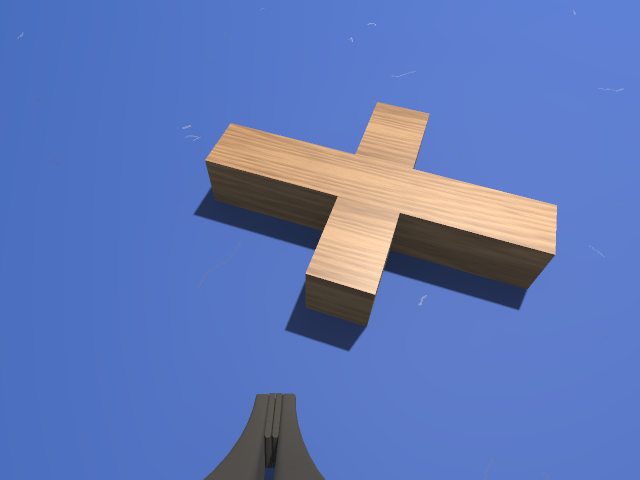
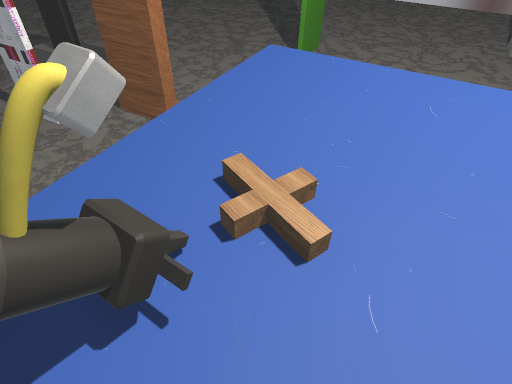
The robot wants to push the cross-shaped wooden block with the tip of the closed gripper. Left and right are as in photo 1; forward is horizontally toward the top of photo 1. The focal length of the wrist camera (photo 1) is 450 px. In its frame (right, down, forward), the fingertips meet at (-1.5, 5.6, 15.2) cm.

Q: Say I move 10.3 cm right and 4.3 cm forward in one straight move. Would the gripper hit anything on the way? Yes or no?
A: No

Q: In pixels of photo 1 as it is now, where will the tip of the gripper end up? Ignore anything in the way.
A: (543, 298)

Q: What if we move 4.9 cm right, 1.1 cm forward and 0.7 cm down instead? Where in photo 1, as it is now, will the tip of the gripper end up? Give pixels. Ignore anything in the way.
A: (414, 382)

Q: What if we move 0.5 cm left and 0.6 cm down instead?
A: (261, 411)

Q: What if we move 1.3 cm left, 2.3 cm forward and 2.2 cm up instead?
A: (235, 315)

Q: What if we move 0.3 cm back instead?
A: (275, 415)

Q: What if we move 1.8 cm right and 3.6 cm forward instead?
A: (328, 312)
